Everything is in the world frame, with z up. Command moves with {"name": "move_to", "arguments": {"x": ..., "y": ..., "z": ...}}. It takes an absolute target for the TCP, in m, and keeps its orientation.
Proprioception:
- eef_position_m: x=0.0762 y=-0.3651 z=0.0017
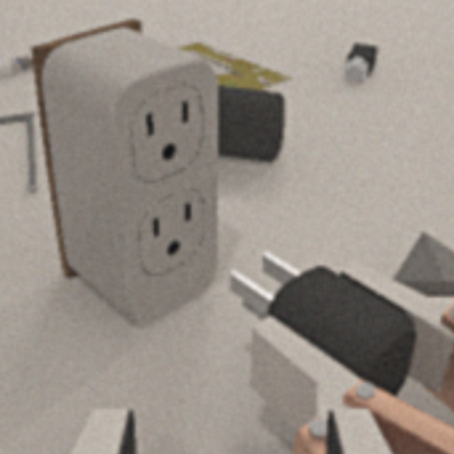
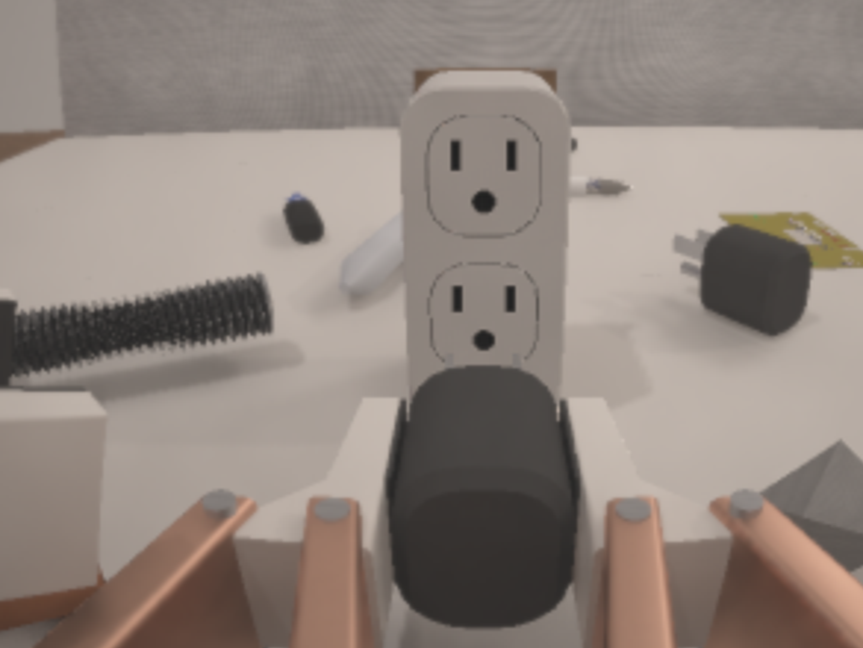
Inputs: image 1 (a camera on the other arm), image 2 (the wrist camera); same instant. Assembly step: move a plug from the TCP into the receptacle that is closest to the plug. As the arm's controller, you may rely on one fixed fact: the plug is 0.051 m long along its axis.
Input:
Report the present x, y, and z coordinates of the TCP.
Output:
x=0.0762 y=-0.3651 z=0.0017

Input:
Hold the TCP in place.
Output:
{"name": "move_to", "arguments": {"x": 0.0762, "y": -0.3651, "z": 0.0017}}
